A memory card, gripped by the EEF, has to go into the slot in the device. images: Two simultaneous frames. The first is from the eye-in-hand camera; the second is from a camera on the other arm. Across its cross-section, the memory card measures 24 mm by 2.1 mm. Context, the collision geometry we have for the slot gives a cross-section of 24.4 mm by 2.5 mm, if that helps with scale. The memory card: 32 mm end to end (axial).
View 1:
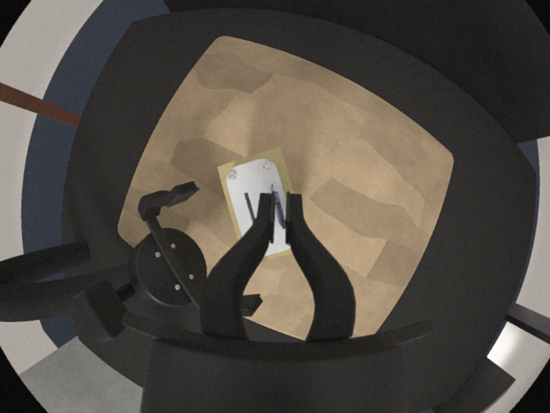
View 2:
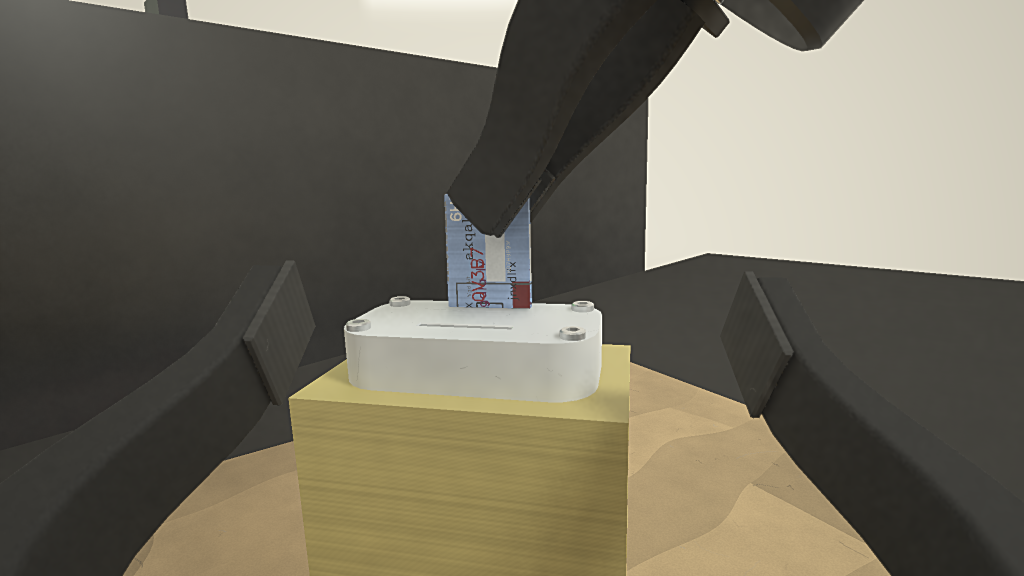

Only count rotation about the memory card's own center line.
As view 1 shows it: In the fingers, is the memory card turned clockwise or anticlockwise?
Anticlockwise
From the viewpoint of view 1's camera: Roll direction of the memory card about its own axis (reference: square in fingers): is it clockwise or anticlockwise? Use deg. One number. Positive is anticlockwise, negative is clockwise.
15.4
